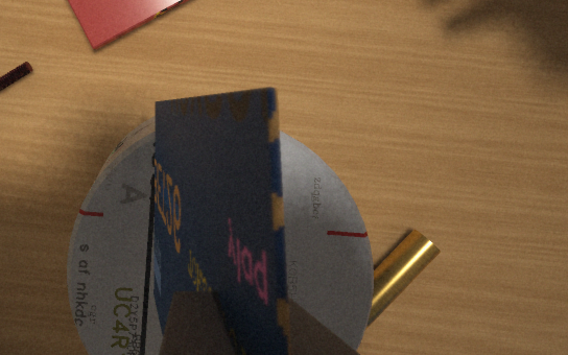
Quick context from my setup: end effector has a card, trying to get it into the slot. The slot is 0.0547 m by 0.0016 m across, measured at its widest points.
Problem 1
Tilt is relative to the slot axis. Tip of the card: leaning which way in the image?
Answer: Left

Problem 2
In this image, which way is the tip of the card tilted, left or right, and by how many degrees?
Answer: Left, 7 degrees

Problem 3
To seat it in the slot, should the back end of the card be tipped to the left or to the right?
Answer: left

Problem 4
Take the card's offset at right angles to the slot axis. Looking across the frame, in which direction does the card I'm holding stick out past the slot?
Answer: To the right.

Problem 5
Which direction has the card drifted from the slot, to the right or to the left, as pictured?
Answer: It has drifted to the right.

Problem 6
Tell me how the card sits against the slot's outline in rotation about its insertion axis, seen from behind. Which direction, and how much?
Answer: Counterclockwise, 3 degrees

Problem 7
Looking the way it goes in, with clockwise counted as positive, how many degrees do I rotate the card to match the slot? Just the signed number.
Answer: +3

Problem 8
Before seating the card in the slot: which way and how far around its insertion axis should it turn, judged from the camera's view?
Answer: clockwise 3°

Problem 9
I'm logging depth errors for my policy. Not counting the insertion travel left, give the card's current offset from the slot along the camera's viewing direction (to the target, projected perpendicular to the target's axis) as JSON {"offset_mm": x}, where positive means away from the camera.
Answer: {"offset_mm": -22.7}

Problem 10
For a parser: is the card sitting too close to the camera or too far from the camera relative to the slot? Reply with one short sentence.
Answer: It is too close to the camera.

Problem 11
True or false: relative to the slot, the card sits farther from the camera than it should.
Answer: False

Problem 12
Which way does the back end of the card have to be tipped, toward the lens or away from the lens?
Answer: Away from the lens

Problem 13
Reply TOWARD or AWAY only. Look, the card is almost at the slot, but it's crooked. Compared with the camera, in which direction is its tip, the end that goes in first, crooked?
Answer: AWAY

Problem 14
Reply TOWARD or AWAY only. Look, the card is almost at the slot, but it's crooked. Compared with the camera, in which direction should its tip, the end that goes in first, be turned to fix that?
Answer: TOWARD
